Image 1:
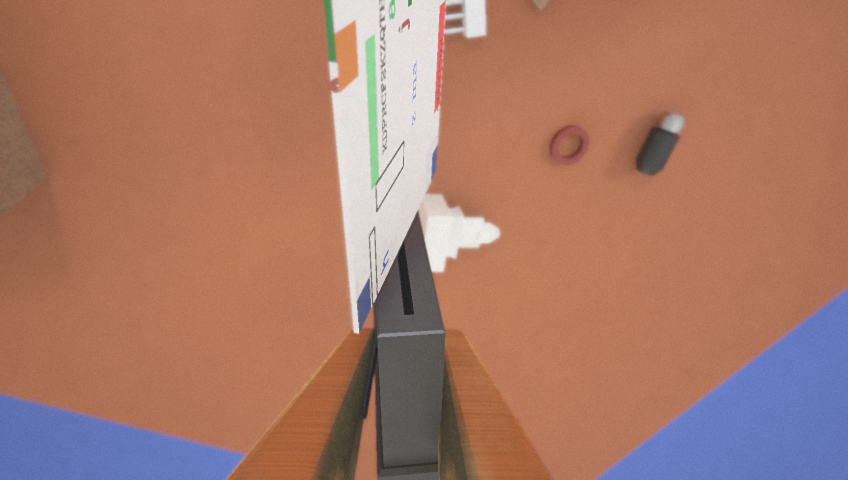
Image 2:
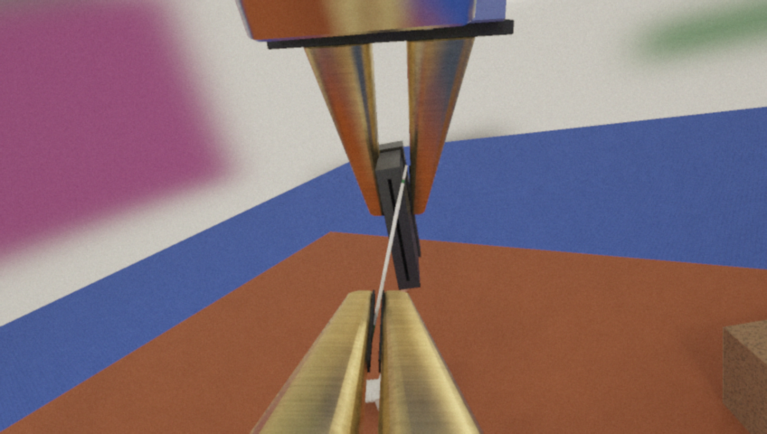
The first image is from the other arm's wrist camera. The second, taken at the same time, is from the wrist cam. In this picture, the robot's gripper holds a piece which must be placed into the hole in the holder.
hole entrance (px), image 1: (399, 236)
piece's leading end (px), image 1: (403, 235)
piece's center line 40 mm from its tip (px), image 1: (405, 28)
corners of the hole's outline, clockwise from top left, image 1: (389, 188), (396, 187), (414, 312), (403, 313)
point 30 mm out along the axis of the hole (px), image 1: (397, 102)
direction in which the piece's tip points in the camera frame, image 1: [-0.04, 0.78, 0.63]
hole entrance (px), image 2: (399, 232)
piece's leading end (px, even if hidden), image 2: (395, 221)
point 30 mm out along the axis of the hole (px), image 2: (398, 261)
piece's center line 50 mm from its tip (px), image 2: (387, 257)
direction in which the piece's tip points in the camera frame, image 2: [0.08, -0.24, 0.97]
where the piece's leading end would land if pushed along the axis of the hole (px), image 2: (395, 218)
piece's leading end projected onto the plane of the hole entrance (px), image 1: (404, 254)
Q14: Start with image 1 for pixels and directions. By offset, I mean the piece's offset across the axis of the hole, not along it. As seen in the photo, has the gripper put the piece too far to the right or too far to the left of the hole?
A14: It has put it too far to the right.
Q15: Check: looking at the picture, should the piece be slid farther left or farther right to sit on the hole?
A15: Farther left
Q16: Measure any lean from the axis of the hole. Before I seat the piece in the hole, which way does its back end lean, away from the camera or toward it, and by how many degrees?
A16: Toward the camera, by 8 degrees.
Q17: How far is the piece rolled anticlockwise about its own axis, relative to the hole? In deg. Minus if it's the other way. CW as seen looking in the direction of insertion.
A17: -21
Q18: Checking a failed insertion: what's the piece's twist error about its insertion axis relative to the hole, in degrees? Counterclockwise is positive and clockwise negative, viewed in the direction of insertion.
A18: -21°
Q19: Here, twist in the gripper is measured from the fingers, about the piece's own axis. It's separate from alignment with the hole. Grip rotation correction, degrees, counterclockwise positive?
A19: +12°
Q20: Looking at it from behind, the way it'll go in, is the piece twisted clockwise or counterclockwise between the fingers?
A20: clockwise
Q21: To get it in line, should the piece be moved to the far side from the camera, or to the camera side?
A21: To the far side from the camera, 7.7 mm.
